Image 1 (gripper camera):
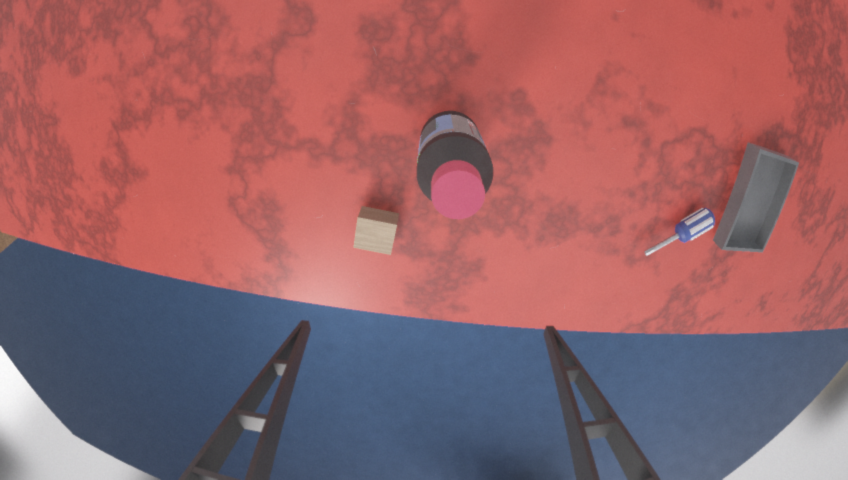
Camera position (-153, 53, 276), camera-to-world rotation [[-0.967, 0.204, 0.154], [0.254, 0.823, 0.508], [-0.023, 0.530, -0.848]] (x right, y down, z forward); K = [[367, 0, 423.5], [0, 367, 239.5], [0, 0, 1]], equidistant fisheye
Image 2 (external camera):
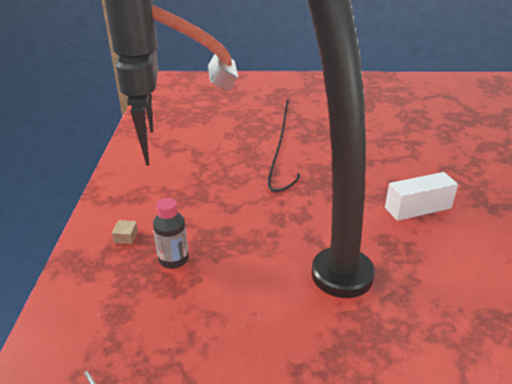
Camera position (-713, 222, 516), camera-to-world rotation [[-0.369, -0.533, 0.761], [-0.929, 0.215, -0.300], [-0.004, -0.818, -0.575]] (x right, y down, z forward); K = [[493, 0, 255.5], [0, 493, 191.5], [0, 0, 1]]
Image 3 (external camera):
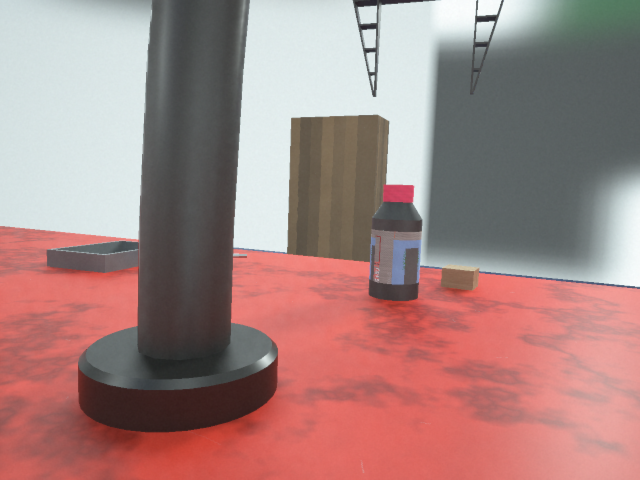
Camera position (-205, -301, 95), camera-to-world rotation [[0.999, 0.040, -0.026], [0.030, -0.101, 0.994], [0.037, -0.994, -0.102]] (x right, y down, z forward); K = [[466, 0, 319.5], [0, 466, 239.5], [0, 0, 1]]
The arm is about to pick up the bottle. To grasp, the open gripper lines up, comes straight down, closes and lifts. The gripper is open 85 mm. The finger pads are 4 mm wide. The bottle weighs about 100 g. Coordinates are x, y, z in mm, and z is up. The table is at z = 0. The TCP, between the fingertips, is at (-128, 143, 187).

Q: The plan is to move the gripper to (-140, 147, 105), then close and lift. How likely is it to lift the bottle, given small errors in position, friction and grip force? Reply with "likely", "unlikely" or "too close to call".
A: unlikely

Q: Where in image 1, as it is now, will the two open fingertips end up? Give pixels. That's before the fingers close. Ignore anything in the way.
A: (373, 219) and (529, 222)

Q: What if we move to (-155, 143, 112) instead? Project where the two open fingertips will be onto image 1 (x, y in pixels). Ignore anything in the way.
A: (397, 211) and (559, 215)

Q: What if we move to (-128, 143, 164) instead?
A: (324, 285) and (532, 289)

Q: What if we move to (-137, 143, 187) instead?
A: (330, 321) and (566, 324)

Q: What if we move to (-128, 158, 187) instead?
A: (327, 352) and (545, 355)
